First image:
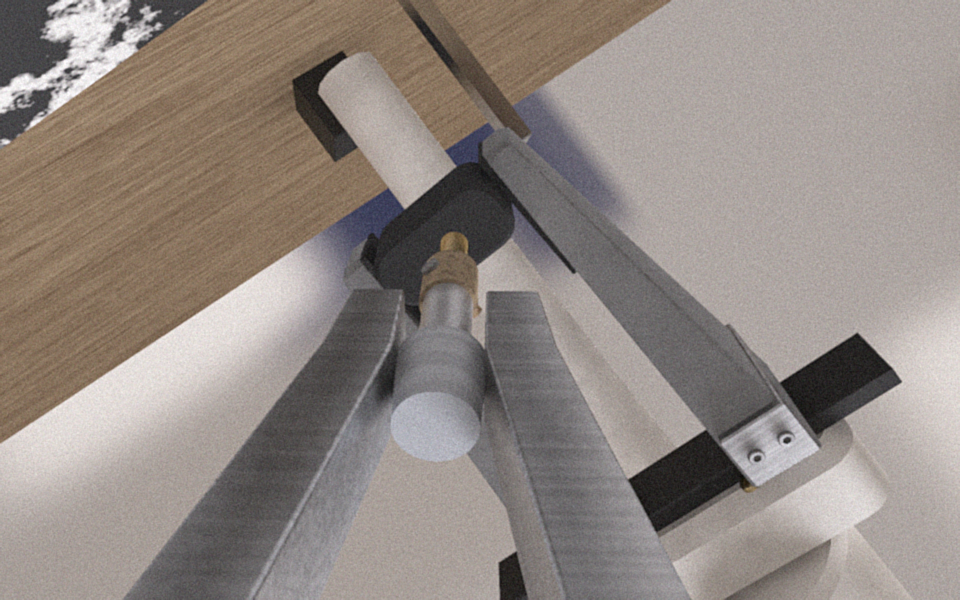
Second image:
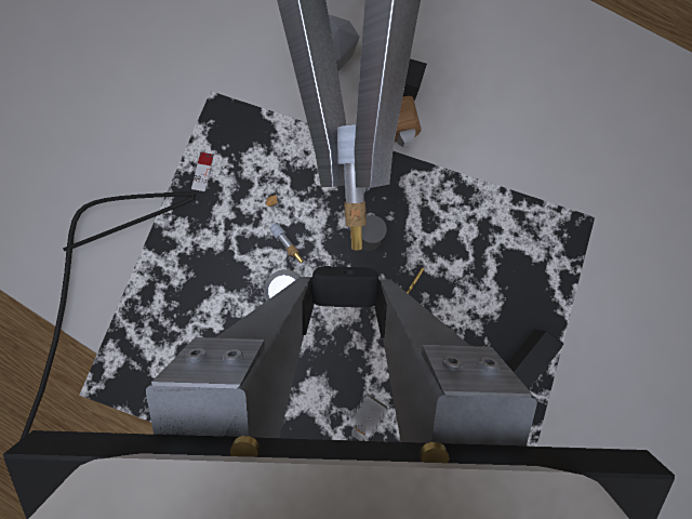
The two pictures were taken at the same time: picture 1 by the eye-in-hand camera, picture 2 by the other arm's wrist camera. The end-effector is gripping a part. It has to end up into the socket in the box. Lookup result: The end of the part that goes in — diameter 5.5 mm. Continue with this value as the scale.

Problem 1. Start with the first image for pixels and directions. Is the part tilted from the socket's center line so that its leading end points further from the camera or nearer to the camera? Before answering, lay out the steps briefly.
If it were straight, the part would be seen about 22° from end-on
It's seen about 27° from end-on
Its back end leans 27 - 22 = 5° further from the camera, so its leading end points nearer to the camera
Final answer: nearer
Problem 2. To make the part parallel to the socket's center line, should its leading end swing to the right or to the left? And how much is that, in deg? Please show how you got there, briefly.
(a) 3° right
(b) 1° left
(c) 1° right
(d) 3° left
Leading end at (454, 243)
50 mm back along its center line: (438, 397)
If it were straight, that would be at (455, 376)
The difference has a component of 17.4 px to the left
At about 6.91 px/mm, that's 17.4 / 6.91 = 2.5 mm
Its back end leans asin(2.5 / 50) = 3° that way, so its leading end points to the right
Final answer: d
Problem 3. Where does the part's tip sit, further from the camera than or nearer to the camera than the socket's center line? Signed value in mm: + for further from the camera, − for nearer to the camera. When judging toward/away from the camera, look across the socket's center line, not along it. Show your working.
The first image: leading end at (454, 243), socket at (454, 247)
The second image: leading end at (357, 248), socket at (349, 272)
Let g be the gap along the axis, d the offset away from the first image's camera, and s the offset to the right in the first image
s ≈ 0.0 mm
In the first image it looks -0.8 mm out along the axis: 0.38 g + 0.92 d = -0.8
In the second image it looks 12.2 mm out along the axis: 0.94 g - 0.27 d - 0.22 s = 12.2
Solving: g = 11.4 mm, d = -5.6 mm
Final answer: -5.6
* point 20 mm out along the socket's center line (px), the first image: (455, 287)
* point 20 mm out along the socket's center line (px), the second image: (350, 233)
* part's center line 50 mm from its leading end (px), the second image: (352, 143)
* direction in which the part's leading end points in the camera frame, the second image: [0.06, 0.94, 0.33]
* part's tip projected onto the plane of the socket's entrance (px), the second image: (356, 269)
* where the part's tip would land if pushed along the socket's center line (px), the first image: (454, 223)
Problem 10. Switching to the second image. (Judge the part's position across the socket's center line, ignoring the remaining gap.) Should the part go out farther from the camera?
No
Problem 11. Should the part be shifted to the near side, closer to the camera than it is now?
Yes
